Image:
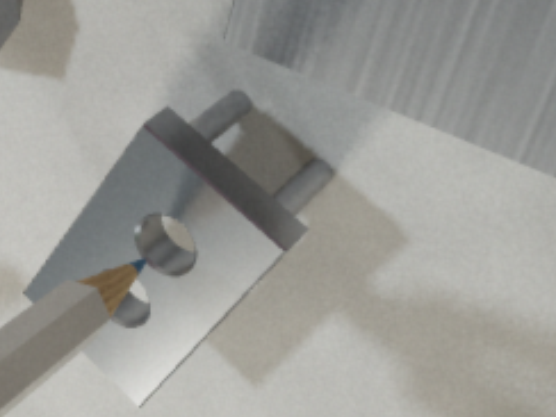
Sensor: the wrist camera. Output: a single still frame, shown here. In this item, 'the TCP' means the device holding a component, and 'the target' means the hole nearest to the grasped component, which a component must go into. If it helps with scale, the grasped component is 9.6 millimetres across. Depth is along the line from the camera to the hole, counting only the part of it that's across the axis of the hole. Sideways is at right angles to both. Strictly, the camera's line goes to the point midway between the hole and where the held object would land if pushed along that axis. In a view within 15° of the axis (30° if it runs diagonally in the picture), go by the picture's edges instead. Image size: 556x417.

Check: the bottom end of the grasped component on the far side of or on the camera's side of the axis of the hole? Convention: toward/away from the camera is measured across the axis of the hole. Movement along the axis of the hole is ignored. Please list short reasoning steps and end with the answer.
Leading end at (143, 261), hole at (165, 245)
Gap along the axis ≈ 3.8 mm
Pushed straight in, it lands at (155, 251)
Its miss has a component of 10.9 px away from the camera
Scale that way ≈ 4.66 px/mm
Offset = 10.9 / 4.66 = 2.3 mm
Answer: far side
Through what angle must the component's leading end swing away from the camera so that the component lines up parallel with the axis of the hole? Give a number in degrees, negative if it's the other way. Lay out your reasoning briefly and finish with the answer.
If it were straight, the component would be seen about 42° from end-on
It's seen about 31° from end-on
Its tail end leans 42 - 31 = 11° towards the camera, so its leading end points away from the camera
Answer: -11
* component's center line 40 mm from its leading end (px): (22, 355)
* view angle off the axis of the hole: 41 deg
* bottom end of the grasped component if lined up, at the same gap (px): (153, 255)
